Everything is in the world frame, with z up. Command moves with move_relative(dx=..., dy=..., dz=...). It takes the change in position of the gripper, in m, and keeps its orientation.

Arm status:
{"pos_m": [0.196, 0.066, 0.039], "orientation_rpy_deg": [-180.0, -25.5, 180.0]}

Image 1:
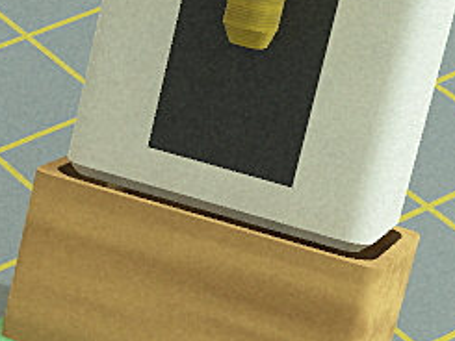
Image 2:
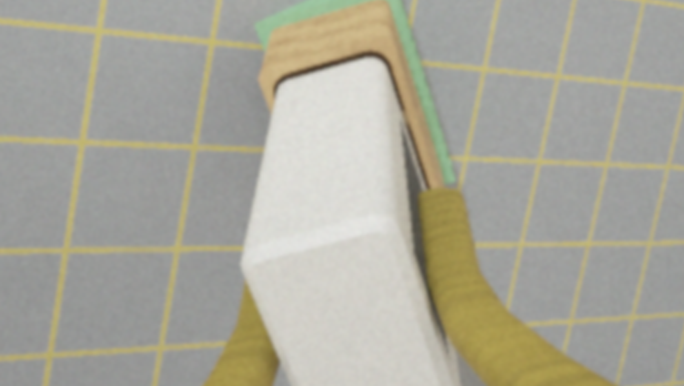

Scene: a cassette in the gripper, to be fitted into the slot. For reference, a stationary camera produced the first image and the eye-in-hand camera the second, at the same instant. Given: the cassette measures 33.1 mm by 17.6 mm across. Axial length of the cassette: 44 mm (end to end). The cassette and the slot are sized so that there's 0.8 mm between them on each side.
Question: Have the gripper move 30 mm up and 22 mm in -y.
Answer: move_relative(dx=0.000, dy=-0.022, dz=0.030)
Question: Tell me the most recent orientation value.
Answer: [-180.0, -25.5, 180.0]
